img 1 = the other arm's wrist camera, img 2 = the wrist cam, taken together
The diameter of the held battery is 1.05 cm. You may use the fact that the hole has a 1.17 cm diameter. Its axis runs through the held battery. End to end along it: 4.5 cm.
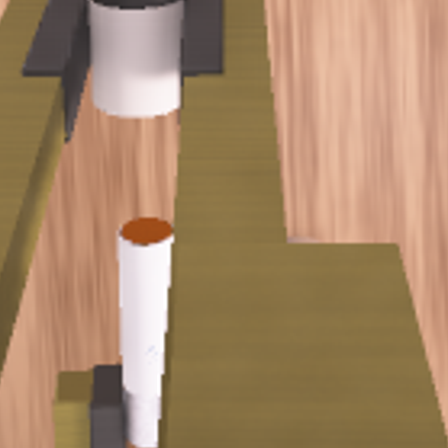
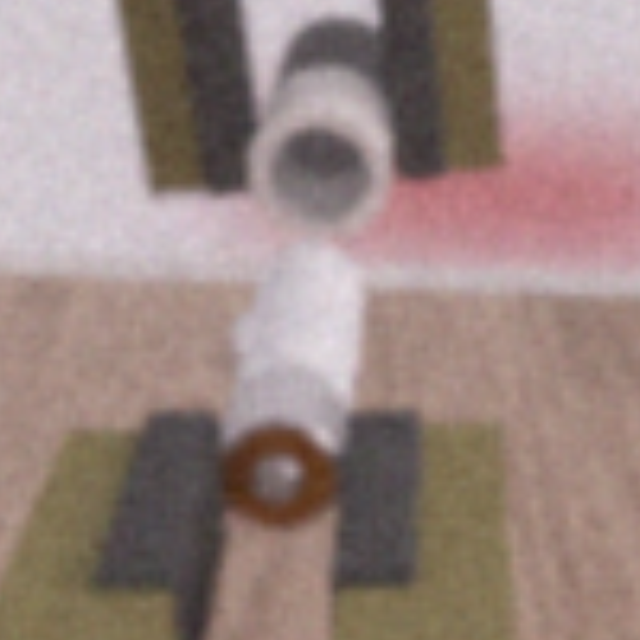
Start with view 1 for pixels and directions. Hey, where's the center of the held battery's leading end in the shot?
[146, 230]
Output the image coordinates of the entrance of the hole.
[139, 99]
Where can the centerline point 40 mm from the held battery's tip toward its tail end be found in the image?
[150, 413]
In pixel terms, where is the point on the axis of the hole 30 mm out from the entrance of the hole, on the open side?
[143, 253]
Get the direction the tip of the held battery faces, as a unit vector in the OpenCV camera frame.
[0.00, -0.96, -0.27]
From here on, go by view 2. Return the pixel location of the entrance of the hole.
[319, 175]
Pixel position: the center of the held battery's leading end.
[310, 291]
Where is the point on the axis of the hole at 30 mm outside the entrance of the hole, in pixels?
[302, 263]
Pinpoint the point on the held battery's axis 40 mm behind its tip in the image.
[281, 456]
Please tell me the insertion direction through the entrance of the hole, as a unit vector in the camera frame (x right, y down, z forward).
[-0.03, -0.39, 0.92]
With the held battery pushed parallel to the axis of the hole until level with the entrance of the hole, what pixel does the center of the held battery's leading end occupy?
[325, 208]
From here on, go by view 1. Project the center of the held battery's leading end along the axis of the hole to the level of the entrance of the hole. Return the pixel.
[142, 90]
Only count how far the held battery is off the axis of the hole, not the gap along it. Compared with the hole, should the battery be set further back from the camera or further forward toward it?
Further forward
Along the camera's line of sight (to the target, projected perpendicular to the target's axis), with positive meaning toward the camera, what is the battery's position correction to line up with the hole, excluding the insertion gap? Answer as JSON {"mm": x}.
{"mm": 4}
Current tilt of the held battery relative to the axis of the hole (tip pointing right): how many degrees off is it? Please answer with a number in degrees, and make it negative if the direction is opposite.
0
